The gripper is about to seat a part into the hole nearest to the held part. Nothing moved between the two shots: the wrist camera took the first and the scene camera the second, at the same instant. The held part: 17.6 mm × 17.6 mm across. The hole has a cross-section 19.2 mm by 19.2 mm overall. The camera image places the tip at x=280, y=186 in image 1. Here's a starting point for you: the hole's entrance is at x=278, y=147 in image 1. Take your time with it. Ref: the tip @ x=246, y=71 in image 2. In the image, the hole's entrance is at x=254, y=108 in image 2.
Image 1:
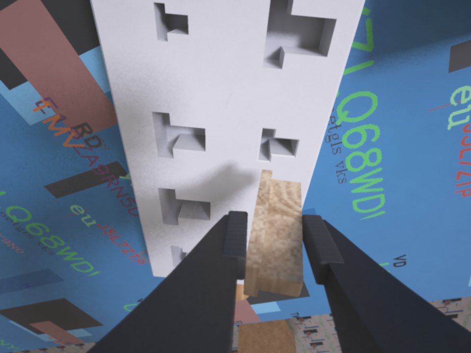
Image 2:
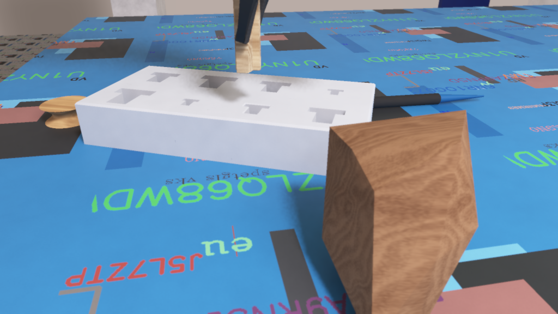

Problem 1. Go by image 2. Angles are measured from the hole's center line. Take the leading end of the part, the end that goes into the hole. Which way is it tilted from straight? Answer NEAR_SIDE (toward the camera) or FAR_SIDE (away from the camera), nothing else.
NEAR_SIDE
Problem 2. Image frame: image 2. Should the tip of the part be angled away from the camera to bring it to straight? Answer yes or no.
yes
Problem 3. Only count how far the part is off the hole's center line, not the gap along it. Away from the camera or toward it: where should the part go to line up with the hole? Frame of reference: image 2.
Toward it
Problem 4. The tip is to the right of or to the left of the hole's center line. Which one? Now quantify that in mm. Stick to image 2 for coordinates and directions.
left, 4.9 mm
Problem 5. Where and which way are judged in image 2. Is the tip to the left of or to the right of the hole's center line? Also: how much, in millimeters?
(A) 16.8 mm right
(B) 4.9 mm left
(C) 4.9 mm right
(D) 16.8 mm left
B
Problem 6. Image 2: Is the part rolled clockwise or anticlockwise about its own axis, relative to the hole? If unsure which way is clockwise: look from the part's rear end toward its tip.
anticlockwise
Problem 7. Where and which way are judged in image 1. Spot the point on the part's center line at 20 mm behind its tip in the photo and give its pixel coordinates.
x=277, y=218
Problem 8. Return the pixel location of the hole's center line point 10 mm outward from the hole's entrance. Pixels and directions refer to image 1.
x=279, y=156
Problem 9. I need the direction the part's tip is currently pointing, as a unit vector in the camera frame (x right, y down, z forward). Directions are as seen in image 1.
[0.17, -0.60, 0.78]
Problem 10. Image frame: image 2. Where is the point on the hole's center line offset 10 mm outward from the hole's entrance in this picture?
x=253, y=95
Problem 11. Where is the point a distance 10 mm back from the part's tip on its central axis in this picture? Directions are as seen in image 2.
x=245, y=56
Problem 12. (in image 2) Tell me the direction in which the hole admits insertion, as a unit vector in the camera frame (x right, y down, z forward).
[0.00, 0.88, 0.47]
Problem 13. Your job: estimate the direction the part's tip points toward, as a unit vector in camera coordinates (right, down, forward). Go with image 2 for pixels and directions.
[0.00, 0.93, 0.36]
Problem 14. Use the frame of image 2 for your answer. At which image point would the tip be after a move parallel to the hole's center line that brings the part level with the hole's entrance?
x=247, y=107
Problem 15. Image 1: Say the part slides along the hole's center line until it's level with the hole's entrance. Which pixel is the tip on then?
x=276, y=155
